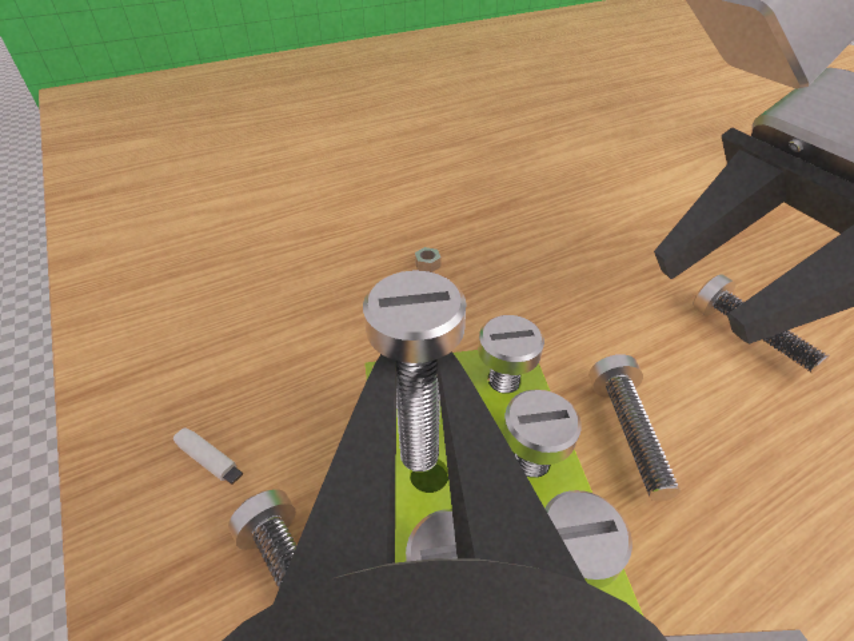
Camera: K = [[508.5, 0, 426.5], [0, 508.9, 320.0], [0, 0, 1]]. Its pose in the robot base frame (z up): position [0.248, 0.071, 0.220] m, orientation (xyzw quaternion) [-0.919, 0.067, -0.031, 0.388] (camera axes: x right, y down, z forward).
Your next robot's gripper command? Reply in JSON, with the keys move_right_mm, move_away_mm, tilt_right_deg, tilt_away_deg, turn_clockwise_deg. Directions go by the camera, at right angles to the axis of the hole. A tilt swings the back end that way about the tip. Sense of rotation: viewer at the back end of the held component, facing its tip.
{"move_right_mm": 4.0, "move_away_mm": 2.8, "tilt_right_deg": 1, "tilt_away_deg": -1, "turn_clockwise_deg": 0}

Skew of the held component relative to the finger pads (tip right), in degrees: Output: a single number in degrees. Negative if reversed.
0.7

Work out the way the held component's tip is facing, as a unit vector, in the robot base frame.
[0.01, -0.01, -1.00]

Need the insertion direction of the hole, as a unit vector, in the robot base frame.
[0.00, 0.00, -1.00]

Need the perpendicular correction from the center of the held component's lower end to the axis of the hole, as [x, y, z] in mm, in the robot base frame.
[4.3, 2.1, 0.0]

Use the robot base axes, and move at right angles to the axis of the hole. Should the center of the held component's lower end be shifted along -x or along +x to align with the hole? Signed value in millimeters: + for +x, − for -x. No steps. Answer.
4
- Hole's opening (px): (429, 474)
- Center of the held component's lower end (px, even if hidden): (419, 455)
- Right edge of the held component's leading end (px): (437, 455)
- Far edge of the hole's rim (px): (429, 456)
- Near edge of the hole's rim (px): (429, 492)
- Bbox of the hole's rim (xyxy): [409, 456, 448, 492]
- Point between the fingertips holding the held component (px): (416, 352)
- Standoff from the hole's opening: 20 mm
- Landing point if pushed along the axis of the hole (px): (420, 480)
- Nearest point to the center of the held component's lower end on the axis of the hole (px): (429, 449)
